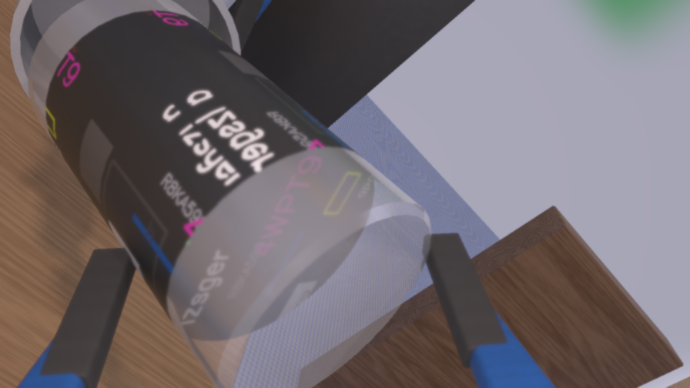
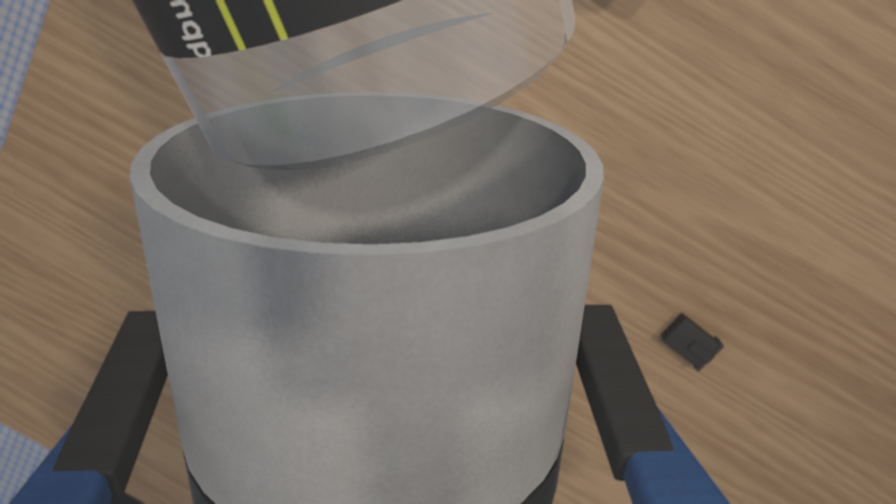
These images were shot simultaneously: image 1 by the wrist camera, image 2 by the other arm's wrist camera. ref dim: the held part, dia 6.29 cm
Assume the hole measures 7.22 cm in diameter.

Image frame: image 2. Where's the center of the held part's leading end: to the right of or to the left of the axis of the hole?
right
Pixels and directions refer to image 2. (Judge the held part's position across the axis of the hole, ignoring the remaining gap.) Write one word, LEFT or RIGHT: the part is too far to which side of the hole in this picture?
RIGHT
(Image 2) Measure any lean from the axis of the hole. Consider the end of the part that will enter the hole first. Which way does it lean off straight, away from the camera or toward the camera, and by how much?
Away from the camera, 4.3°
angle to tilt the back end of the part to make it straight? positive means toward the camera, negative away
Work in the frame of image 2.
-4.3°
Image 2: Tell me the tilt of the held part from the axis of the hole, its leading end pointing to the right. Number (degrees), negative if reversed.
19.1
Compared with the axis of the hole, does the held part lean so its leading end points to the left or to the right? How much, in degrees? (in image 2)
right, 19.1 degrees
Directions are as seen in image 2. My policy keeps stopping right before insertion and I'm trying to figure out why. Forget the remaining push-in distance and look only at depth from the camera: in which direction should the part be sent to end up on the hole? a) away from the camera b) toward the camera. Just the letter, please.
b
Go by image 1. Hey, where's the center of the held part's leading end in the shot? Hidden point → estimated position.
(126, 77)
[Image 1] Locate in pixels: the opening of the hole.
(135, 60)
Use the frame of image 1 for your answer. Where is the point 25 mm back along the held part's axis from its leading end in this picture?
(159, 113)
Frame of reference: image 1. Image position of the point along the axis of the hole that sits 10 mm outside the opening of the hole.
(137, 72)
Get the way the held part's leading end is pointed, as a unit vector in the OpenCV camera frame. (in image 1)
[-0.64, -0.58, 0.51]
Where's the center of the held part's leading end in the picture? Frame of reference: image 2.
(391, 80)
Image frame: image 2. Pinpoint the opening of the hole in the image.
(375, 149)
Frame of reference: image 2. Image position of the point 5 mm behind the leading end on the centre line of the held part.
(381, 51)
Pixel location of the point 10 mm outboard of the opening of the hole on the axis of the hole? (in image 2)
(374, 92)
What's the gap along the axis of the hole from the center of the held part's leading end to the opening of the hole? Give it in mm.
11 mm
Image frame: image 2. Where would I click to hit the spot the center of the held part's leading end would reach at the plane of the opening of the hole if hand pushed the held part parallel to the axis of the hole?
(391, 144)
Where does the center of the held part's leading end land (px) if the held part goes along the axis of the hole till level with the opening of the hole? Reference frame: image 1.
(124, 64)
